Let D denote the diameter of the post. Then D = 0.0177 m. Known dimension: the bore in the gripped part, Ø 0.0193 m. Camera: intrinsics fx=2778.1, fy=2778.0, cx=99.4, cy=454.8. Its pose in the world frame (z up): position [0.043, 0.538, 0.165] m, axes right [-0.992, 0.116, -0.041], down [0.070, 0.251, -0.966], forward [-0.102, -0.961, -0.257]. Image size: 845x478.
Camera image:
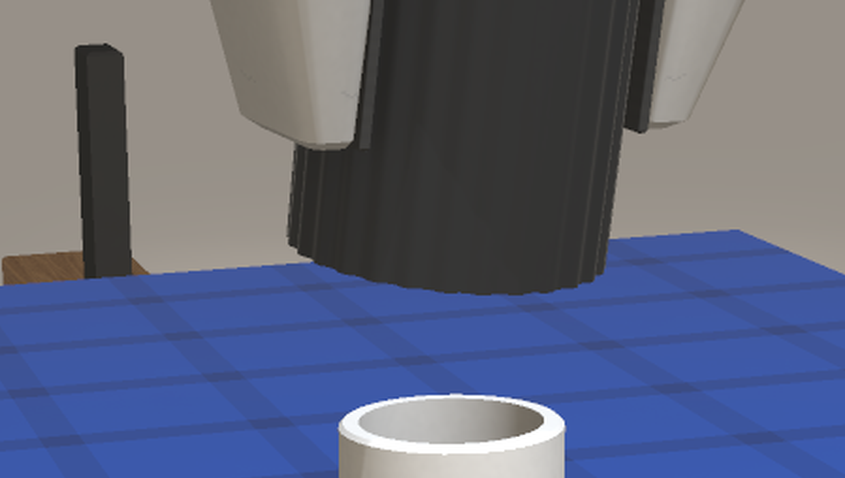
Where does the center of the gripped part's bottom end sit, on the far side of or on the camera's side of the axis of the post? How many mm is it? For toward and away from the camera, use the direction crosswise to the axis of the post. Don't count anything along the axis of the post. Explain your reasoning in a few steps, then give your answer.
Leading end at (445, 249), post at (450, 420)
Gap along the axis ≈ 13.1 mm
Pushed straight on, it lands at (446, 412)
Its miss has a component of 7.7 px away from the camera
Scale that way ≈ 3.12 px/mm
Offset = 7.7 / 3.12 = 2.5 mm
So: 2.5 mm to the far side
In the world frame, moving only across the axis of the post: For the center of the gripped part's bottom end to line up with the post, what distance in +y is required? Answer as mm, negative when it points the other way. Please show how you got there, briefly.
Move right ≈ 0.3 mm, along [-0.97, 0.23, 0.00]
Move away from the camera ≈ -2.5 mm, along [-0.23, -0.97, 0.00]
y: 0.3 × 0.23 + -2.5 × -0.97 = 2.5 mm
So: +2.5
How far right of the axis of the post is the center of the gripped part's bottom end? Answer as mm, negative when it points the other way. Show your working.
Leading end at (445, 249), post at (450, 420)
Gap along the axis ≈ 13.1 mm
Pushed straight on, it lands at (446, 412)
Its miss has a component of 4.0 px left
Scale that way ≈ 12.76 px/mm
Offset = 4.0 / 12.76 = 0.3 mm
So: -0.3
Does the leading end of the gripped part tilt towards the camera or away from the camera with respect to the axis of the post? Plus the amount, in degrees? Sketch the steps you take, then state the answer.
If it were straight, the gripped part would be seen about 79° from end-on
It's seen about 75° from end-on
Its tail end leans 79 - 75 = 4° towards the camera, so its leading end points away from the camera
So: 4° away
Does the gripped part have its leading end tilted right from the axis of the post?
No
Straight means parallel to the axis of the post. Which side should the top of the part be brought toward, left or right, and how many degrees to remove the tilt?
Left, 7°
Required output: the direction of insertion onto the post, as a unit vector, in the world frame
[0.00, 0.00, -1.00]
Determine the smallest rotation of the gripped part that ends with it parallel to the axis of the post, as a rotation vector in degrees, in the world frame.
[5, 5, 0]
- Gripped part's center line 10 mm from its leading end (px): (458, 124)
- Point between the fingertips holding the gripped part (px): (467, 126)
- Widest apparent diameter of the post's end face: 226 px
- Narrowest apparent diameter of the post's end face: 56 px
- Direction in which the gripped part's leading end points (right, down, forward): [-0.06, 0.94, 0.34]
